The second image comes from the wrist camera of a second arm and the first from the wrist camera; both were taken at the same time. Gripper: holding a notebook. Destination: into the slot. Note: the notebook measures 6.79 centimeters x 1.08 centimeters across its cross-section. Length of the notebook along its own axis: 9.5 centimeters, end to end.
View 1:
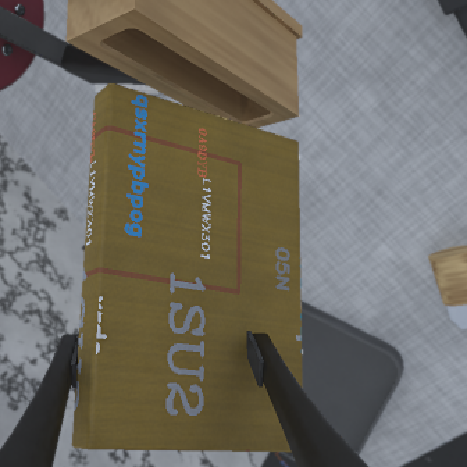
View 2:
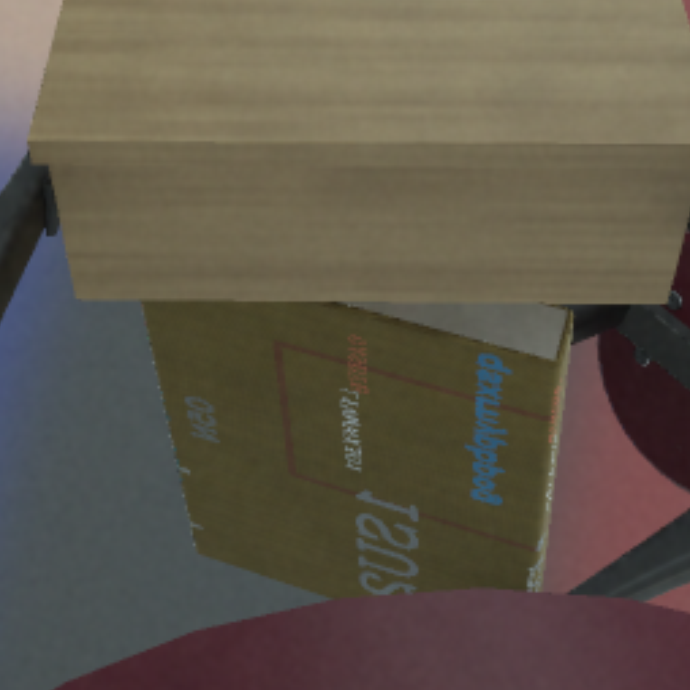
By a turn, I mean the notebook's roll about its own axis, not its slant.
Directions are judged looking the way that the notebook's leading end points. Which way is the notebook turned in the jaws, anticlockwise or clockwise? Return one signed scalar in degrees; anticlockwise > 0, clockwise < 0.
-29
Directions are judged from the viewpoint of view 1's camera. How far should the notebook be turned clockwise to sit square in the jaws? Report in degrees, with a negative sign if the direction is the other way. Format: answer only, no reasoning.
-29
